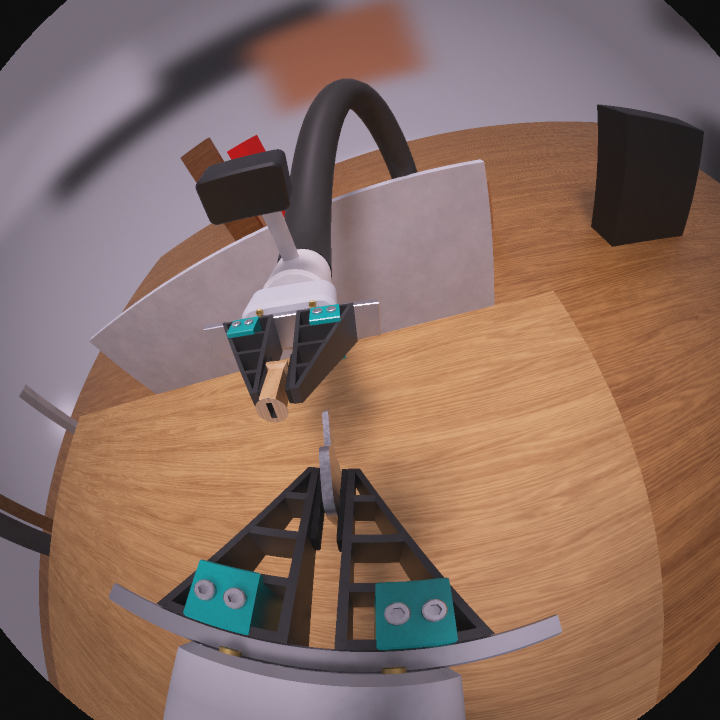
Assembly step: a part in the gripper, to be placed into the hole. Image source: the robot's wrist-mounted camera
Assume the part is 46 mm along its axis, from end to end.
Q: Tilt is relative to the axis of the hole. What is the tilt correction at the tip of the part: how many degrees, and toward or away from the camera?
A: 8.5° away from the camera

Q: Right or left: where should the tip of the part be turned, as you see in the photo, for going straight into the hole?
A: right

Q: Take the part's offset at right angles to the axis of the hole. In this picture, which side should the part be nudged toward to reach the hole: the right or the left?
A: It should be nudged toward the left.

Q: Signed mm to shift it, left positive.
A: 23.2 mm

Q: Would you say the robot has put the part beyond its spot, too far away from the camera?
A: No

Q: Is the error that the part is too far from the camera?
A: No
